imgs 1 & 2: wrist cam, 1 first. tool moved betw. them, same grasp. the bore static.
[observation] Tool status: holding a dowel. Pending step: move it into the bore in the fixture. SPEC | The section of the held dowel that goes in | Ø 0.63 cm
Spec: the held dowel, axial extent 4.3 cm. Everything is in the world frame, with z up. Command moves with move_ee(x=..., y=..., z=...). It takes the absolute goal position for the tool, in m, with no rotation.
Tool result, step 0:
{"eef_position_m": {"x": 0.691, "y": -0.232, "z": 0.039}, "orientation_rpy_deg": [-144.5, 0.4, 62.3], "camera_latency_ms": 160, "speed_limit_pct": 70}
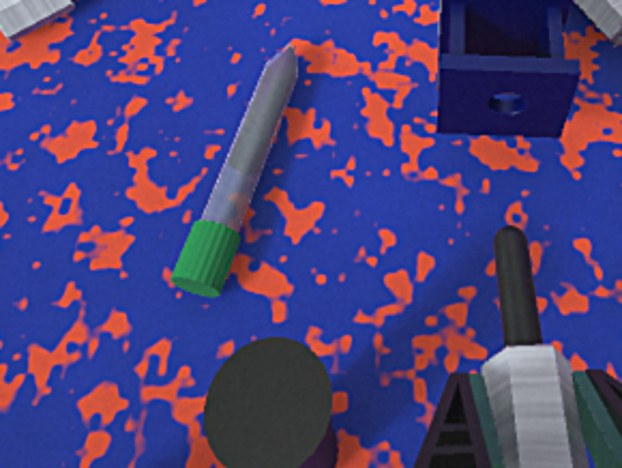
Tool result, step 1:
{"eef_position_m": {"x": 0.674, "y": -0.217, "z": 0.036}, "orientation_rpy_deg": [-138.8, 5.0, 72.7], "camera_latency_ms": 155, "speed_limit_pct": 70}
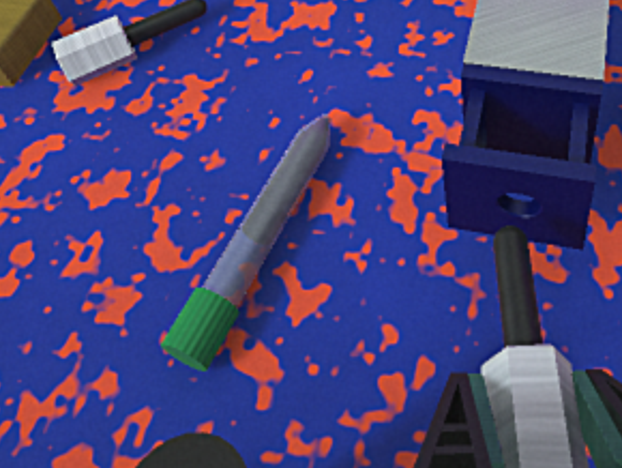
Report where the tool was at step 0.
{"x": 0.691, "y": -0.232, "z": 0.039}

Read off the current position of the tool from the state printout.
{"x": 0.674, "y": -0.217, "z": 0.036}
